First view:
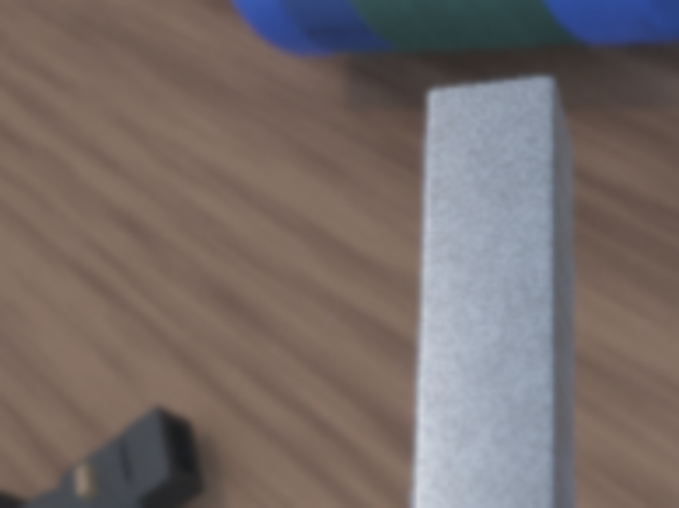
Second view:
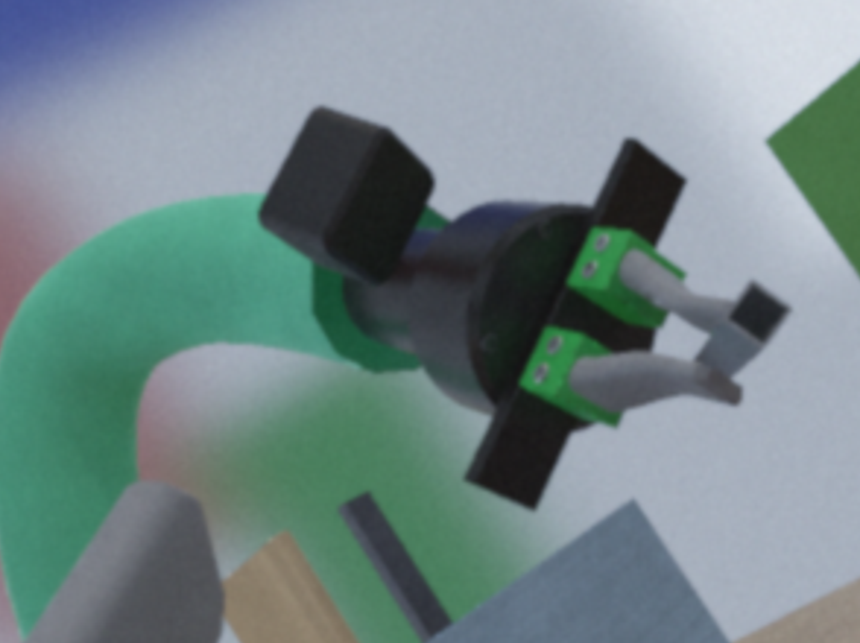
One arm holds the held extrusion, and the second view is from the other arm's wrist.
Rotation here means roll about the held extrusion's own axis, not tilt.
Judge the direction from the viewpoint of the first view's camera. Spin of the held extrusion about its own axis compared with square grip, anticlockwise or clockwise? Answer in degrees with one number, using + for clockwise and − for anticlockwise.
-12
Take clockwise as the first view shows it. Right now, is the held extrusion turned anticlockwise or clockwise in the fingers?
anticlockwise
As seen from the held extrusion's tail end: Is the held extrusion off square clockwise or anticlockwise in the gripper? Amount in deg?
anticlockwise, 12°
